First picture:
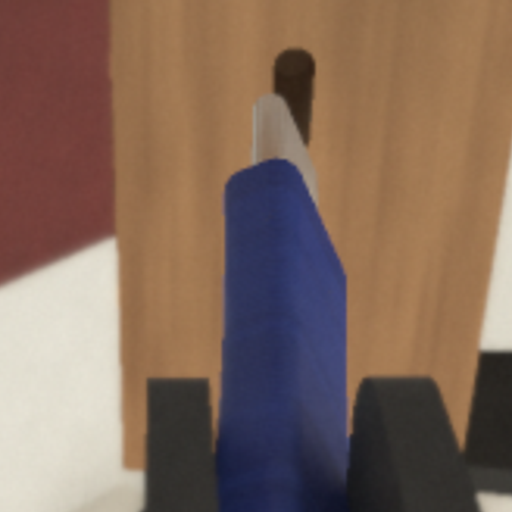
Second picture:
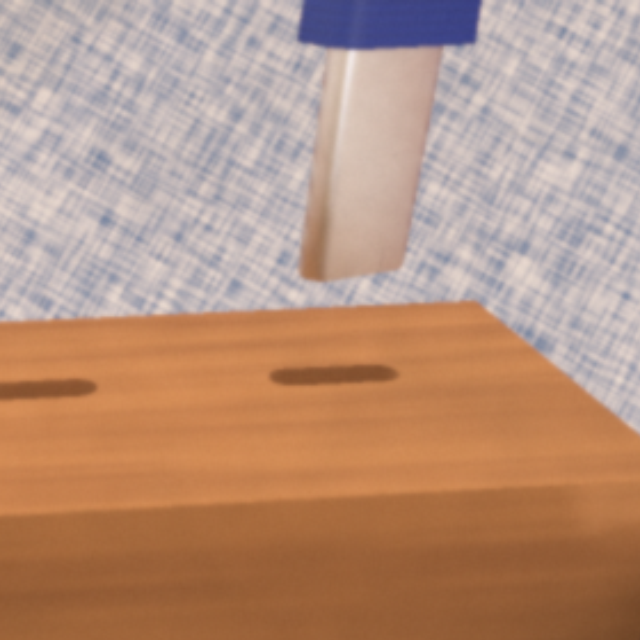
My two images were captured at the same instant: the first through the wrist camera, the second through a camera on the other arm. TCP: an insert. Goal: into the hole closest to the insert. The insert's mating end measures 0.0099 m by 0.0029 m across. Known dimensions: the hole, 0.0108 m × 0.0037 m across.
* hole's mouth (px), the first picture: (292, 103)
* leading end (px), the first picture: (285, 142)
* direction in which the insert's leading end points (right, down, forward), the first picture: [0.09, -0.63, 0.77]
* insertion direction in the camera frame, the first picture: [0.09, -0.66, 0.74]
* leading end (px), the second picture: (350, 270)
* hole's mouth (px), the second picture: (333, 374)
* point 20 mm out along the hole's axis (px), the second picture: (362, 114)
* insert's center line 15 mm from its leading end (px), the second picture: (383, 62)
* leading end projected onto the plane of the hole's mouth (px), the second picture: (339, 371)
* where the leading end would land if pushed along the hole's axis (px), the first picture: (286, 96)
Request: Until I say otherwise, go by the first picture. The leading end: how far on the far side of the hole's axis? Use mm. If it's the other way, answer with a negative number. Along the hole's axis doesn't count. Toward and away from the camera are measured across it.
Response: -1
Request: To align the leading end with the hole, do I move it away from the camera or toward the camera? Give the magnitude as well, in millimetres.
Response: away, 1 mm
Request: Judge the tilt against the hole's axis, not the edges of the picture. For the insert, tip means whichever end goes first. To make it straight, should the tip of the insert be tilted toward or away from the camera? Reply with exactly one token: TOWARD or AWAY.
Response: TOWARD
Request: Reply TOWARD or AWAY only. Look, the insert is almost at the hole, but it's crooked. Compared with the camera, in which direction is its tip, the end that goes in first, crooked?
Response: AWAY
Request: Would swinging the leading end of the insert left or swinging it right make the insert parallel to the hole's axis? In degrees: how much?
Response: 0°
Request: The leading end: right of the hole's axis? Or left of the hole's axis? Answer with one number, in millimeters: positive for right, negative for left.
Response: -1
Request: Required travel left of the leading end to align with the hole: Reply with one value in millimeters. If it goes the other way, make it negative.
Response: -1
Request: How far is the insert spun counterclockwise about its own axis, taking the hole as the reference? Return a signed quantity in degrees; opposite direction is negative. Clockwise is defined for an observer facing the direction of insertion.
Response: 25
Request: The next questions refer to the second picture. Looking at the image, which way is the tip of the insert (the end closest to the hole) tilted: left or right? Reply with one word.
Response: left
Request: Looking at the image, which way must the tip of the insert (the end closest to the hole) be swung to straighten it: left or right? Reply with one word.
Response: right
